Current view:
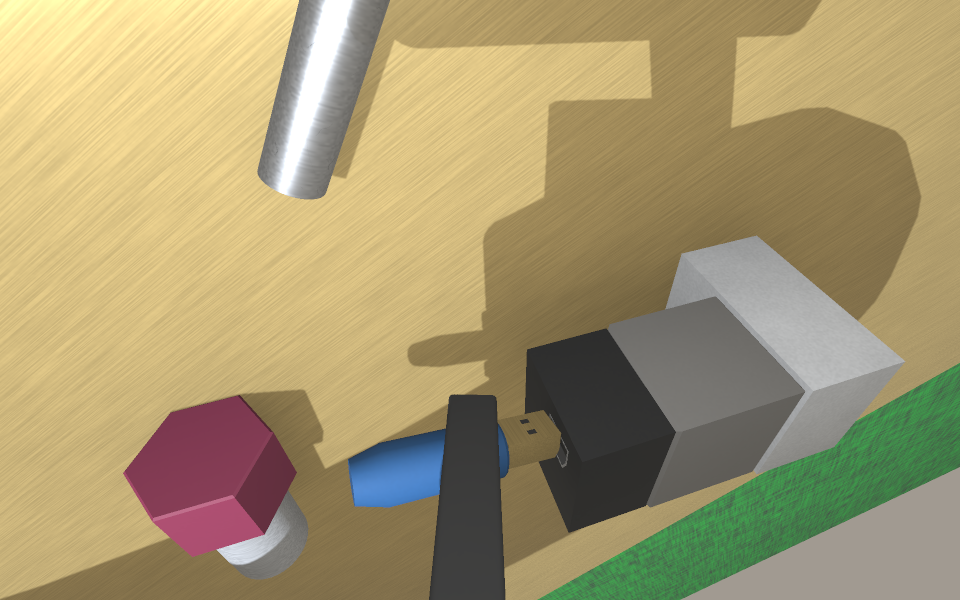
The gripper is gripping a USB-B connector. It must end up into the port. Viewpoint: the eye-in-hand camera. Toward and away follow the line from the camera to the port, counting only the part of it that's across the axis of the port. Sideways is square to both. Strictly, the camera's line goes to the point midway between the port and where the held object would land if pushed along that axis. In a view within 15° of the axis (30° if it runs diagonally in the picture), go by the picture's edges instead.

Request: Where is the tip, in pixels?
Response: [551, 434]

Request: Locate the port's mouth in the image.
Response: [557, 443]

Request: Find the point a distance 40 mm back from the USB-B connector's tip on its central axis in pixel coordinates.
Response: [359, 480]

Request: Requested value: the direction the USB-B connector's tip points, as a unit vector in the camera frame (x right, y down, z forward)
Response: [0.93, -0.12, 0.34]

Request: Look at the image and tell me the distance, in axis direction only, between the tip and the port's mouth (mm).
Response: 1.0 mm

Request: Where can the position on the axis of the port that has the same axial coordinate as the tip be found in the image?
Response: [553, 444]

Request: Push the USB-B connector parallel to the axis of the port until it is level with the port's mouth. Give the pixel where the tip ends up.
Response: [555, 433]

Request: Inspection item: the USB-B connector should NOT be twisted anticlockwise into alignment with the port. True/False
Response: True

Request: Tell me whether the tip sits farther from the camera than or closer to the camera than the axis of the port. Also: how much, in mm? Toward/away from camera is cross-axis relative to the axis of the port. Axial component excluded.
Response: Closer, 1.2 mm

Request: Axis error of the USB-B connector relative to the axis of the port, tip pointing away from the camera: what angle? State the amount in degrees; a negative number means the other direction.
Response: 10

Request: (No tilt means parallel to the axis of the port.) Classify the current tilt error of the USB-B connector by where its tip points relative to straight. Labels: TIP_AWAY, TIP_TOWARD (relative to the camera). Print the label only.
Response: TIP_AWAY
